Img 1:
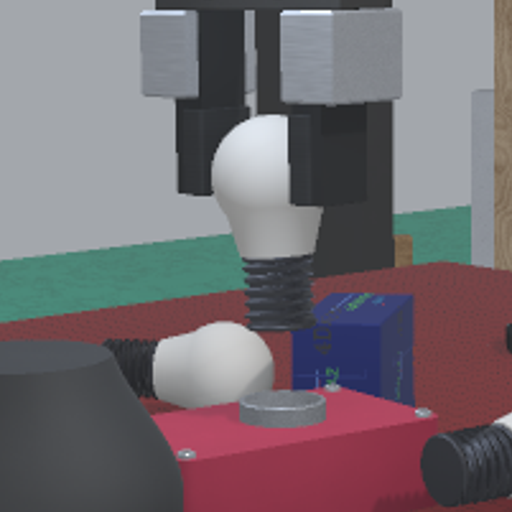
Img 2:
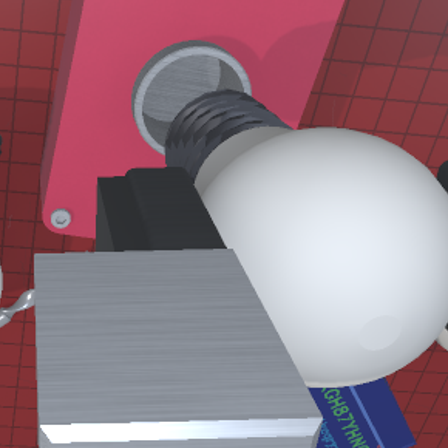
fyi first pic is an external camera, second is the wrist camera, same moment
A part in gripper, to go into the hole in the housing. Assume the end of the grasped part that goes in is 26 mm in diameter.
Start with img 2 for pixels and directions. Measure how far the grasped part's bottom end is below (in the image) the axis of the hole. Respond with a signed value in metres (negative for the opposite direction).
0.0001

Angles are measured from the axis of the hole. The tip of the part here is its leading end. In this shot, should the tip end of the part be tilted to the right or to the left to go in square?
It should be tilted to the right.

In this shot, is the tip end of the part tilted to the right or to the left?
It's tilted to the left.

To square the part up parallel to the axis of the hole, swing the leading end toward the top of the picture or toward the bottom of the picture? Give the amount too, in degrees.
0 degrees
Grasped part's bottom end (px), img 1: (281, 327)
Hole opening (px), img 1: (282, 399)
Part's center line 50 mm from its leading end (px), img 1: (272, 185)
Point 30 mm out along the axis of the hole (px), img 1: (281, 315)
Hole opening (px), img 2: (193, 105)
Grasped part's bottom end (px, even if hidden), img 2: (217, 141)
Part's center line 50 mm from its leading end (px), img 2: (306, 247)
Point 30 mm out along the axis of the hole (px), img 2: (221, 147)
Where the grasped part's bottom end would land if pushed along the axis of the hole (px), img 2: (193, 106)
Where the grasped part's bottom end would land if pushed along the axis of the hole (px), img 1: (282, 399)
